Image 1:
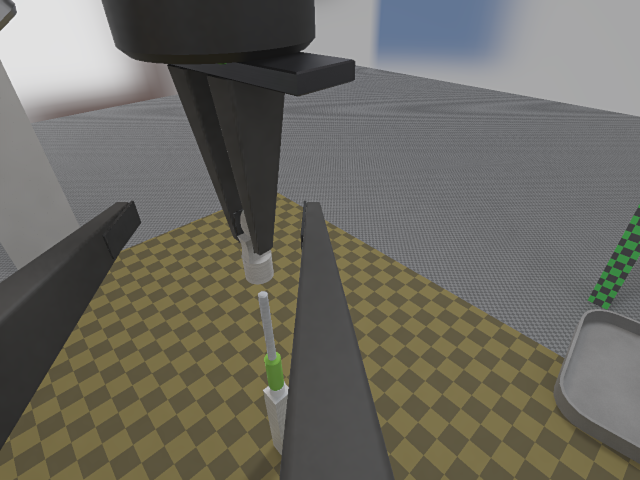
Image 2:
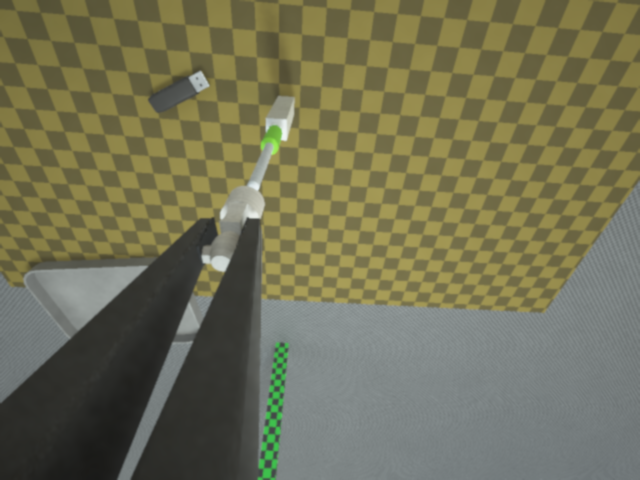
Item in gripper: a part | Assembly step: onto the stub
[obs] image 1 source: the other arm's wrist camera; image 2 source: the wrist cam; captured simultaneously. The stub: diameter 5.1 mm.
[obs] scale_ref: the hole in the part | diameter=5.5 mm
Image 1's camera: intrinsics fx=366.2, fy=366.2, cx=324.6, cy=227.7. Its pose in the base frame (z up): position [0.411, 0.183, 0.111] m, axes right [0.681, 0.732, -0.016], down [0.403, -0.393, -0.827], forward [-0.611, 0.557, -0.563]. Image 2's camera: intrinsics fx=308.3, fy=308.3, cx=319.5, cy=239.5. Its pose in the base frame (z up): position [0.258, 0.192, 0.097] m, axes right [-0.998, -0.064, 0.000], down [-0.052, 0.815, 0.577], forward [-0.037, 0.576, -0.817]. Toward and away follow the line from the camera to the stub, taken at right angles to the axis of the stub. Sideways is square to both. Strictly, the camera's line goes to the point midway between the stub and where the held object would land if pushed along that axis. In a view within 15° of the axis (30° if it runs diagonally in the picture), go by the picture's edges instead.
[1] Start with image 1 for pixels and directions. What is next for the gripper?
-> It's lined up and straight, so push it straight on.
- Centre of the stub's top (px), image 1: (262, 293)
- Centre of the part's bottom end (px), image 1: (259, 275)
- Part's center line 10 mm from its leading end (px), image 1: (257, 259)
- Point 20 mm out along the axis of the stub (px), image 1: (257, 264)
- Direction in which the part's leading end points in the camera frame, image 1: [0.02, 0.83, 0.56]
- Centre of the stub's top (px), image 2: (252, 187)
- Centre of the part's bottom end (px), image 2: (246, 201)
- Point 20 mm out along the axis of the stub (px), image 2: (243, 210)
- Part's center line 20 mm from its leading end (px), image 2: (235, 228)
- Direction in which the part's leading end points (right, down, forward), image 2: [0.00, -0.58, 0.82]
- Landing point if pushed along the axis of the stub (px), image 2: (252, 187)
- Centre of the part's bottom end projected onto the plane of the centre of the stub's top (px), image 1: (262, 293)
